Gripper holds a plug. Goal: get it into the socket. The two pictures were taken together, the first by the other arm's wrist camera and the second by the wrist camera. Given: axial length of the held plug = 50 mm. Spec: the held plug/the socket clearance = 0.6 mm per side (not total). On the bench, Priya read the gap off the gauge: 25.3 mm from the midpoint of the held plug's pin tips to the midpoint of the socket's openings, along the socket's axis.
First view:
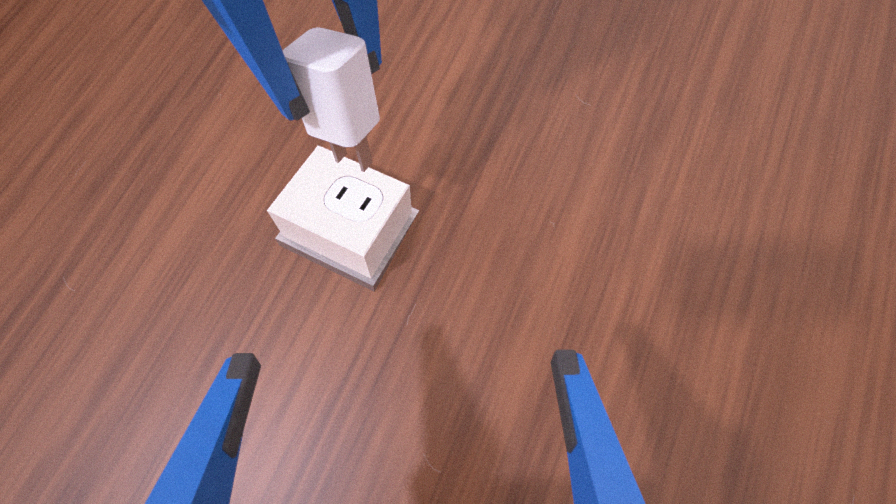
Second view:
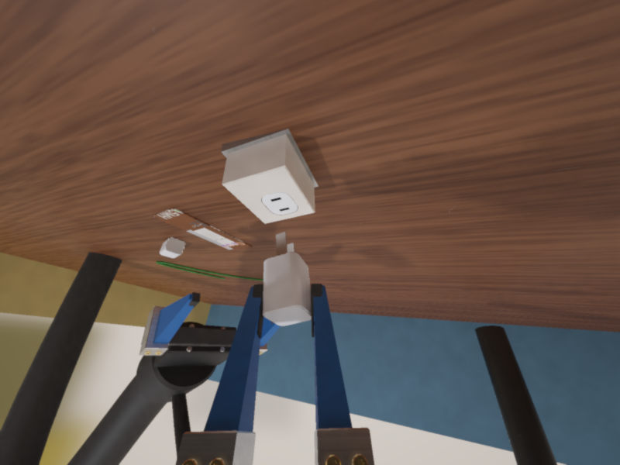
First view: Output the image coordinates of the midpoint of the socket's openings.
[353, 198]
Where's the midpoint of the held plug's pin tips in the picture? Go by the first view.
[354, 163]
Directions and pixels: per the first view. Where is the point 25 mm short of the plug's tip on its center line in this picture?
[340, 112]
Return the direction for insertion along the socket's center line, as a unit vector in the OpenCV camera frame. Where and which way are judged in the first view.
[-0.03, 0.43, 0.90]
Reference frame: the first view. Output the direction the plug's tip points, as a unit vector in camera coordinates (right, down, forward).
[0.04, 0.59, 0.81]
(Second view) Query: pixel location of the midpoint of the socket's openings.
[280, 204]
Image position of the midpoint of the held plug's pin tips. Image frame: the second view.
[285, 238]
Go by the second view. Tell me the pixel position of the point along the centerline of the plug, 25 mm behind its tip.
[287, 273]
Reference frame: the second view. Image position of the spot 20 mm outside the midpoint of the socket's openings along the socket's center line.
[279, 230]
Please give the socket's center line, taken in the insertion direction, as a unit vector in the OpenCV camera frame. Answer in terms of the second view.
[-0.03, -0.88, 0.47]
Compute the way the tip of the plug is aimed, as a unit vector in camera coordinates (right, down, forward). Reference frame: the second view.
[-0.10, -0.78, 0.62]
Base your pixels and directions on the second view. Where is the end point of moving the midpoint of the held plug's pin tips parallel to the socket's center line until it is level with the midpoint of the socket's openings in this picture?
[286, 206]
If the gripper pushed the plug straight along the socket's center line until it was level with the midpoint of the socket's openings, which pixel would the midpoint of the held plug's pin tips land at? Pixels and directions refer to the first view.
[362, 196]
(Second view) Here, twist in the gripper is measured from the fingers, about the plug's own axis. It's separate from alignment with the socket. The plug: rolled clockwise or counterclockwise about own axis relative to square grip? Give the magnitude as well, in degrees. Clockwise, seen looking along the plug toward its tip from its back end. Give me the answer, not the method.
21 degrees counterclockwise
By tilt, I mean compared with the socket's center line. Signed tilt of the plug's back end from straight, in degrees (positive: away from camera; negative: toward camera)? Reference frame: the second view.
-11°
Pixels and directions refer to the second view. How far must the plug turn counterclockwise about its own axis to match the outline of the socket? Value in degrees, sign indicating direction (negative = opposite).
1
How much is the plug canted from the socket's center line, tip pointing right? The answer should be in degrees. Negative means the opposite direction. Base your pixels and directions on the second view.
-3
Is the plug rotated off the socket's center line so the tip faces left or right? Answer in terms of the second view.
left
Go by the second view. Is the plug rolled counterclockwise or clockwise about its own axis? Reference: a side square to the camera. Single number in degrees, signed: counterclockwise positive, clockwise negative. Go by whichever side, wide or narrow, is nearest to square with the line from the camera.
23
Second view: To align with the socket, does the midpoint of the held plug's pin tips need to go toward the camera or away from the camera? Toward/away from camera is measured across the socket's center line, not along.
toward
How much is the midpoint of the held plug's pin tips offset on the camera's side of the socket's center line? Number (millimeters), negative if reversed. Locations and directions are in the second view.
-2
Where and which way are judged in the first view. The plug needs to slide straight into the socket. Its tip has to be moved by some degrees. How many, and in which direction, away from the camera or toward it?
11 degrees, away from the camera.
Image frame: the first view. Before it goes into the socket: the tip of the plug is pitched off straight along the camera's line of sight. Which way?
Toward the lens
